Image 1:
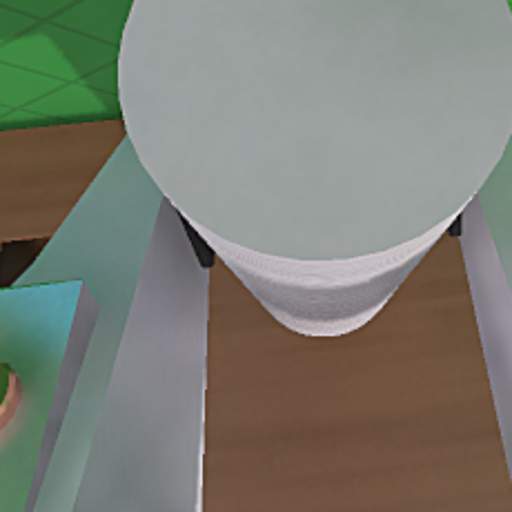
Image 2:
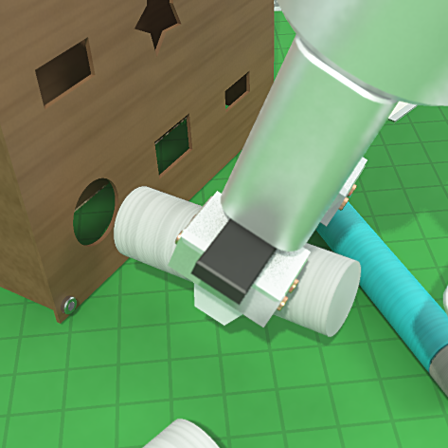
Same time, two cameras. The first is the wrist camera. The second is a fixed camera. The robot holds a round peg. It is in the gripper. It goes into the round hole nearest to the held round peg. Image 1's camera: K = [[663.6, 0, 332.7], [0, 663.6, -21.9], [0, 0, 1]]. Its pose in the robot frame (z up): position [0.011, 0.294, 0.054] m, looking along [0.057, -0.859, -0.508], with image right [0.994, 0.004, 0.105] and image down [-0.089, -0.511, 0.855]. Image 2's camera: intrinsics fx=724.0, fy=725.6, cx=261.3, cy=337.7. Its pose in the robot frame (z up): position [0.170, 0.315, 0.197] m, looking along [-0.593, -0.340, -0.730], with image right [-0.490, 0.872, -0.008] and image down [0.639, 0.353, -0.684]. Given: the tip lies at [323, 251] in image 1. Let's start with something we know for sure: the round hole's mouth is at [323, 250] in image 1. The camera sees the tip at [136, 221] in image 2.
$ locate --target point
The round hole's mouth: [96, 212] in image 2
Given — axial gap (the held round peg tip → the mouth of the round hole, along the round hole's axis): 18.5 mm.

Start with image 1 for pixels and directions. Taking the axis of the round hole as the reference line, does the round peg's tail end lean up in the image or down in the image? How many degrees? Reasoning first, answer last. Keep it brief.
Tip at [323, 251]
50 mm back along its center line: [322, 174]
If it were straight, that would be at [319, 175]
The difference has a component of 1.2 px up in the image
At about 9.64 px/mm, that's 1.2 / 9.64 = 0.1 mm
Its tail end leans asin(0.1 / 50) = 0° that way
So: 0°
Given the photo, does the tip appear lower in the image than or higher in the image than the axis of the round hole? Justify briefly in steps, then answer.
Tip at [323, 251], round hole at [323, 250]
Gap along the axis ≈ 18.5 mm
Pushed straight in, it lands at [324, 266]
Its miss has a component of 15.4 px down in the image
Scale that way ≈ 5.53 px/mm
Offset = 15.4 / 5.53 = 2.8 mm
So: lower
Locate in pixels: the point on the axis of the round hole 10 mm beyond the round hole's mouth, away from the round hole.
[323, 242]
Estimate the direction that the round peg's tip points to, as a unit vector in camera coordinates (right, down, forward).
[-0.01, 0.51, 0.86]
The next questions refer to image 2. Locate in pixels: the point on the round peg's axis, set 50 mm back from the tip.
[257, 266]
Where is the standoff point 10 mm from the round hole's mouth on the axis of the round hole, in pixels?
[118, 220]
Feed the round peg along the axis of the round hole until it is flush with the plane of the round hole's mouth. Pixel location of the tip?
[95, 206]
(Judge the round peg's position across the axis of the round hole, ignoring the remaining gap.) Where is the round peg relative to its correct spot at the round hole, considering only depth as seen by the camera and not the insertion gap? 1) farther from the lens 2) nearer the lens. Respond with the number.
2
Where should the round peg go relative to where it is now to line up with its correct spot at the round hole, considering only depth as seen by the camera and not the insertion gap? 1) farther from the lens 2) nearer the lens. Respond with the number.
1
